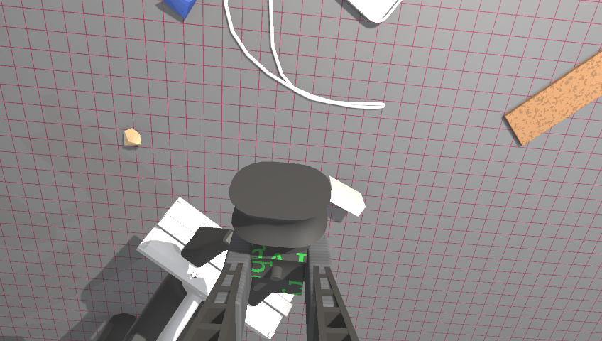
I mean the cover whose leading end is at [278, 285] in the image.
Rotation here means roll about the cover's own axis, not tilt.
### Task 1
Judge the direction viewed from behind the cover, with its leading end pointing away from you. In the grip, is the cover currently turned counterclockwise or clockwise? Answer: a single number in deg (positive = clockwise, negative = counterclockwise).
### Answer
+4.6
